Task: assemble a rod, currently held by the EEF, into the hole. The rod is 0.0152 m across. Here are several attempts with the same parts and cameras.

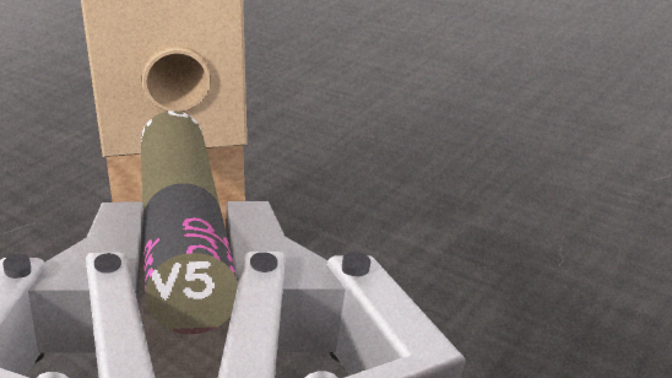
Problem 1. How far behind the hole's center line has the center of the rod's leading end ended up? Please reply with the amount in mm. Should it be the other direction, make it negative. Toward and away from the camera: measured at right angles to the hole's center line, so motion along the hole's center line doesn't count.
+5.1
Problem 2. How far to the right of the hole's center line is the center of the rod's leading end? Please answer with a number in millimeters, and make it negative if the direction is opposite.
-2.5

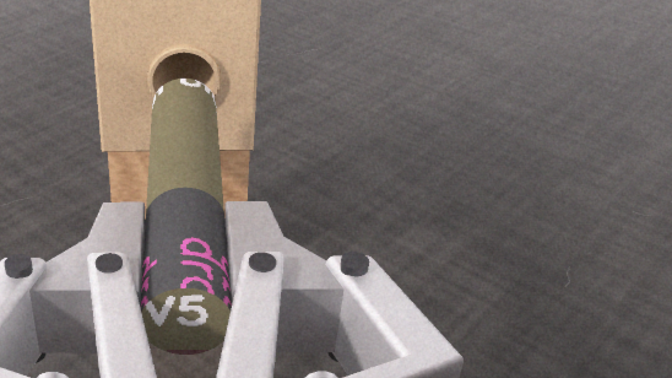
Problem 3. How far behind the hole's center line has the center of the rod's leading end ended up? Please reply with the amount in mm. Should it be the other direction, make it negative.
0.0
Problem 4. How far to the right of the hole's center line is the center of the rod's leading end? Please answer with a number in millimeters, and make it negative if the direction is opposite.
0.0

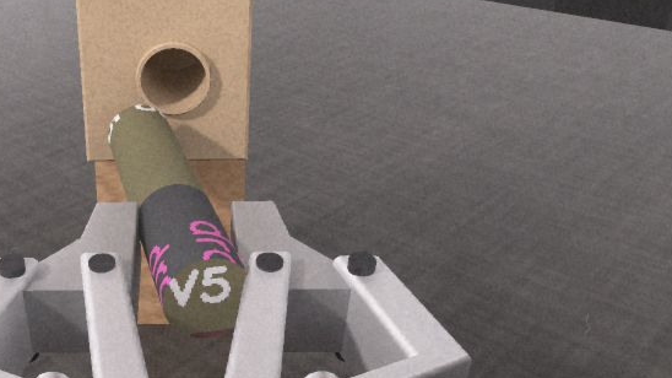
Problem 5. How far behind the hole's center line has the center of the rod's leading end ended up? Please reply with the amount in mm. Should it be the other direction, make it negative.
+12.9
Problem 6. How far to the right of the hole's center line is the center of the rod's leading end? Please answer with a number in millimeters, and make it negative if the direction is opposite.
-7.1

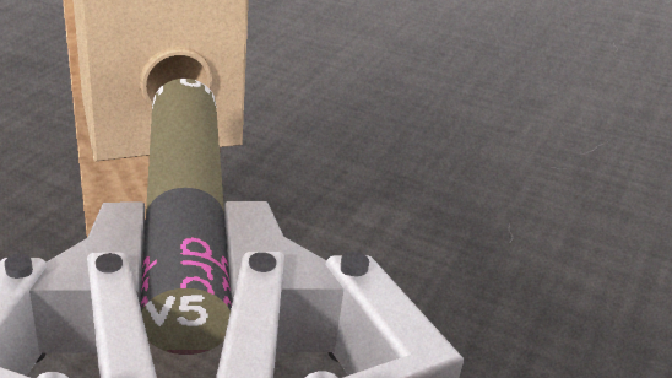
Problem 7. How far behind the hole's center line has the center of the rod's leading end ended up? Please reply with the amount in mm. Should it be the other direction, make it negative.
-1.6
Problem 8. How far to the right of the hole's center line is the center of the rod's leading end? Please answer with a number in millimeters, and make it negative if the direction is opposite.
-0.5

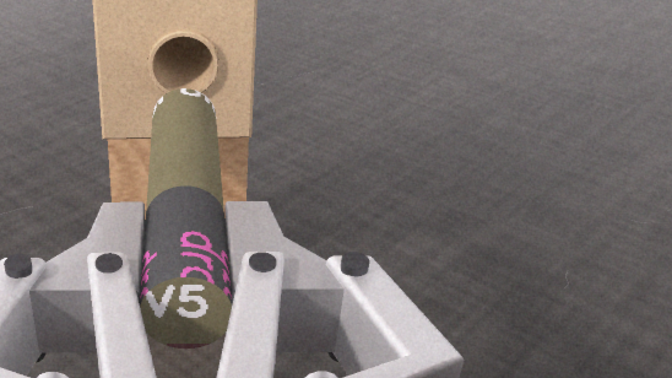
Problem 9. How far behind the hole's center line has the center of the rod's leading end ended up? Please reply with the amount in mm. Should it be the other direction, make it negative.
+5.2
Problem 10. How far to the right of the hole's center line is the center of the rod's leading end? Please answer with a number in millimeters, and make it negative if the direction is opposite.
+0.1

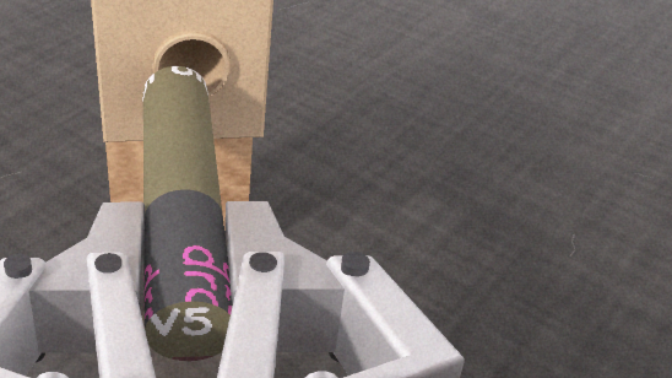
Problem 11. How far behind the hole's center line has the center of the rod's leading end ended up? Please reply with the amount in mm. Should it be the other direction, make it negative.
+3.7
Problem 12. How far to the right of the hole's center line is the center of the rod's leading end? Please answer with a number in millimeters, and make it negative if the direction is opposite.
-4.3

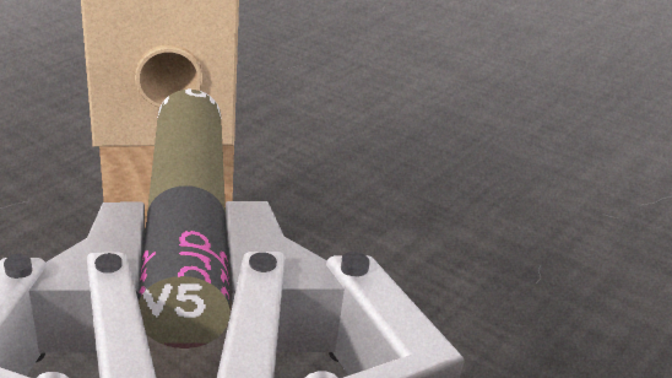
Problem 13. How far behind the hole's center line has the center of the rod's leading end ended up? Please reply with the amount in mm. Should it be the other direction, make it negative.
-2.9
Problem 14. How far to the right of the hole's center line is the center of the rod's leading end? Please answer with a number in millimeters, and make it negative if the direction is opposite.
+5.3

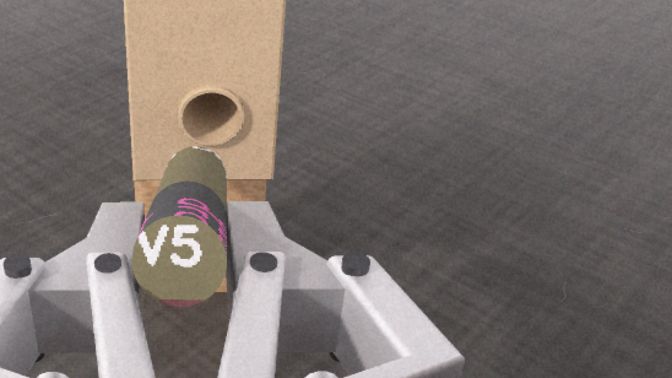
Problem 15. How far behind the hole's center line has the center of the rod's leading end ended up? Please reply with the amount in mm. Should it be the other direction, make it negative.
+0.9
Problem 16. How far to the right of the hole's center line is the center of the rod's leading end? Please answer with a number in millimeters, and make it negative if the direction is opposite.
-4.7
